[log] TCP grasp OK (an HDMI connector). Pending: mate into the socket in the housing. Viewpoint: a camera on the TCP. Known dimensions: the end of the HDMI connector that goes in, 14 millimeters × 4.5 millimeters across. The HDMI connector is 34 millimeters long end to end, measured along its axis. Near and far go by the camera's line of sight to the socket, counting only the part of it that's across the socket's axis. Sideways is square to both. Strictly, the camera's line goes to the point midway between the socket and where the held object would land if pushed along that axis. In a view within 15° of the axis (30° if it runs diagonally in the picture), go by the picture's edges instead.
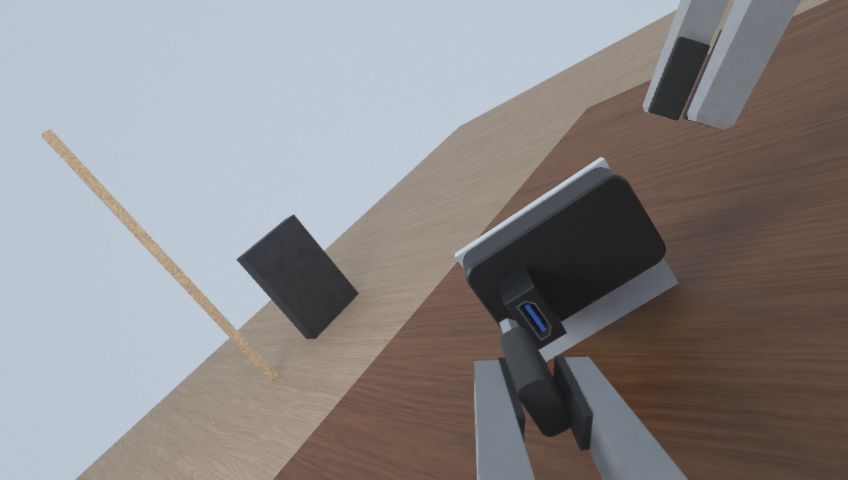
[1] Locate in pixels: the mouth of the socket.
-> [536, 319]
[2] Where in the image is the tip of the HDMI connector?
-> [516, 336]
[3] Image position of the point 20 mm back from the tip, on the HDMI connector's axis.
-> [531, 374]
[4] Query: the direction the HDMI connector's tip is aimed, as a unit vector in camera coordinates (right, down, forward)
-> [-0.03, -0.33, 0.94]
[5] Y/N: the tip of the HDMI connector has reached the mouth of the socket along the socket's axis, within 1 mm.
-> No
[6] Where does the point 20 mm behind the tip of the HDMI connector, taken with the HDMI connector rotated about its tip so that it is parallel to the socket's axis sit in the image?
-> [530, 373]
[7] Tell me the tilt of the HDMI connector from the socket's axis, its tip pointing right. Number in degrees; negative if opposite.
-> -0.8
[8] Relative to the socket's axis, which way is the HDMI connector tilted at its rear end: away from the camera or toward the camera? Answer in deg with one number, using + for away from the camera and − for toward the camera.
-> 1.4
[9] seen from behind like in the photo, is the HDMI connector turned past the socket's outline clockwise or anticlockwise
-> clockwise
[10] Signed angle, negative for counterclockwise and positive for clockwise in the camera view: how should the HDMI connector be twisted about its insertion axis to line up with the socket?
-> -3.7°
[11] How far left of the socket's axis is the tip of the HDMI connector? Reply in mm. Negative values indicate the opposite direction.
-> 7.5
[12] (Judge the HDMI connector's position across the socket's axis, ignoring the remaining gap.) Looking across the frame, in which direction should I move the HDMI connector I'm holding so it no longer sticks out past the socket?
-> To the right.
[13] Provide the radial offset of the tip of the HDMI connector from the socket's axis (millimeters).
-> 8.1
